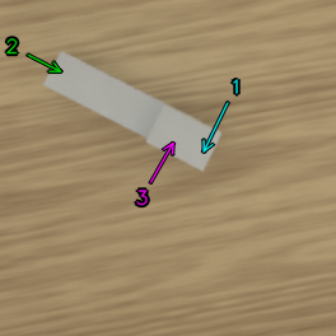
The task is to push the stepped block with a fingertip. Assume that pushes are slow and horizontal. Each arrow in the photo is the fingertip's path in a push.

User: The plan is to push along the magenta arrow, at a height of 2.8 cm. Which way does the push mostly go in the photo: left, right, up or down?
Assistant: up

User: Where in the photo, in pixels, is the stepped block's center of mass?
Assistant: (147, 116)

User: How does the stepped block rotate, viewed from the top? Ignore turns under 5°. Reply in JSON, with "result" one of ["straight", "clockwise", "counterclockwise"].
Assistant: {"result": "counterclockwise"}
